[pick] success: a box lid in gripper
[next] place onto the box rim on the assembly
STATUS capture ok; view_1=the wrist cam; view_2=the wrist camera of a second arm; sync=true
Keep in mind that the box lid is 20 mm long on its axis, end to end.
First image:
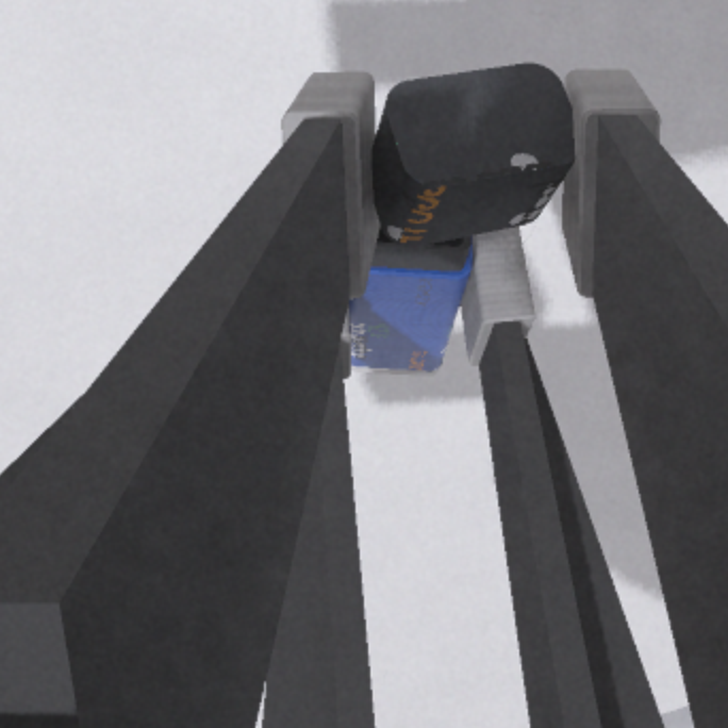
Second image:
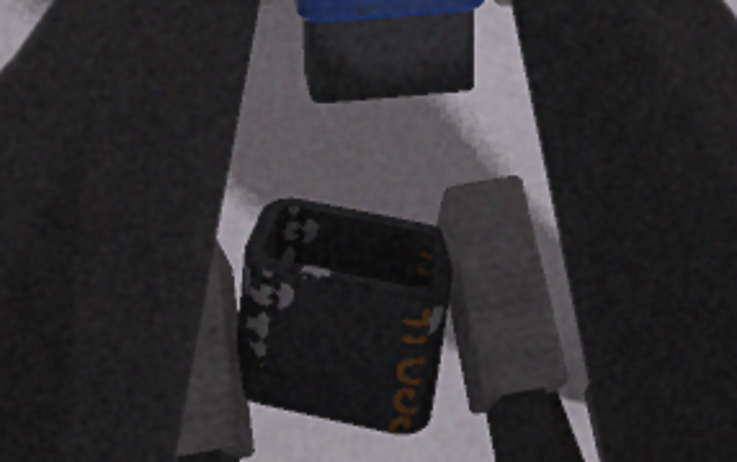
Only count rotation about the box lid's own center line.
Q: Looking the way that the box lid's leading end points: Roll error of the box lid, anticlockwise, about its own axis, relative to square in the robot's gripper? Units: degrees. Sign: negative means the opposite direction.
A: +17

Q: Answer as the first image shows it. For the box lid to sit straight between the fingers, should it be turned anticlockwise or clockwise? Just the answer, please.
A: Clockwise

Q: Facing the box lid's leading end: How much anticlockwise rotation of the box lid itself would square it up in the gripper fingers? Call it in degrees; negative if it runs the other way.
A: +17

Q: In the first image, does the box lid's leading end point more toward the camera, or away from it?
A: Away

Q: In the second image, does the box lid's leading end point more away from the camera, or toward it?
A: Toward
